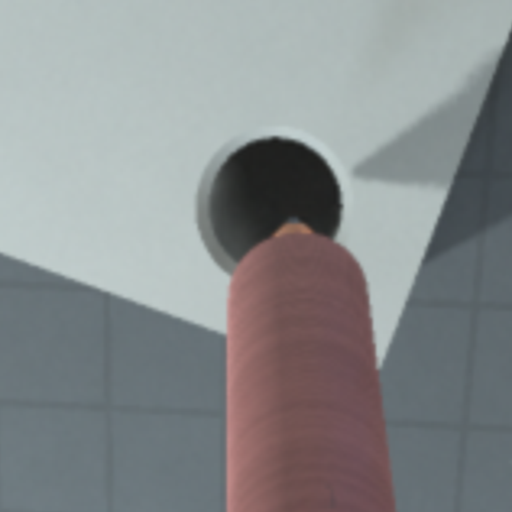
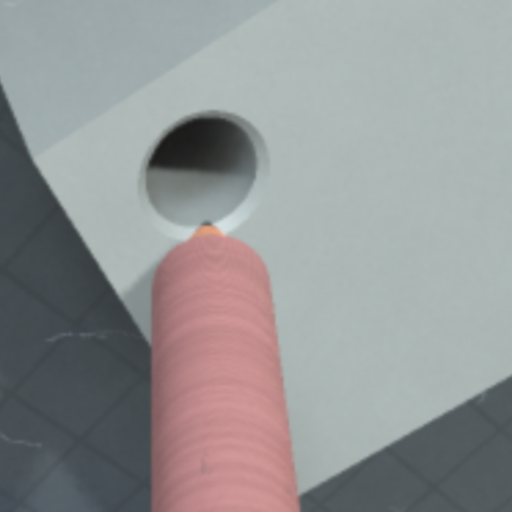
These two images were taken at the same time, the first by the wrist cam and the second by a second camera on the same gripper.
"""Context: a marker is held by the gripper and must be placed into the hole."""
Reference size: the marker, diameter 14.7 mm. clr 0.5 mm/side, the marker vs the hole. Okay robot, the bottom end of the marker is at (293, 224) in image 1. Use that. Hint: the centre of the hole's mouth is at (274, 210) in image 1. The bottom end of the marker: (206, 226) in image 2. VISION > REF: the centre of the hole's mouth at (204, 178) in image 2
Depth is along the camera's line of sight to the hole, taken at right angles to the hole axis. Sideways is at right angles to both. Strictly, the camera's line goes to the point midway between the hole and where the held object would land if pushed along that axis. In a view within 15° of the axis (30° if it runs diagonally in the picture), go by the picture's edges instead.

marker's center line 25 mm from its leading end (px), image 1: (299, 330)
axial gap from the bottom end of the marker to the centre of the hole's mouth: 8.6 mm
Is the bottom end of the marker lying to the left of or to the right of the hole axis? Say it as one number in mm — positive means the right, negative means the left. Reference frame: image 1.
+3.0
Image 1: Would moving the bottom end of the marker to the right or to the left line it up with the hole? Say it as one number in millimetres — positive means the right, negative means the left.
-3.0
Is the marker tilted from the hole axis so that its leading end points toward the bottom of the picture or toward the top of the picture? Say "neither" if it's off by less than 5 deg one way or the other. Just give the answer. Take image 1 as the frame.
up
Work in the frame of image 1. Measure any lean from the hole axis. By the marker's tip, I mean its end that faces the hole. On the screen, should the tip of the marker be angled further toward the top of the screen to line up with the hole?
No
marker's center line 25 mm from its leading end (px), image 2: (212, 317)
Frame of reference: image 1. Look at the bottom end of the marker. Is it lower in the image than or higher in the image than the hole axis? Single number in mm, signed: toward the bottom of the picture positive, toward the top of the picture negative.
-0.3
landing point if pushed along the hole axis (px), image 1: (300, 208)
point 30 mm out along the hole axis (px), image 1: (244, 270)
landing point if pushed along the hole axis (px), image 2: (189, 195)
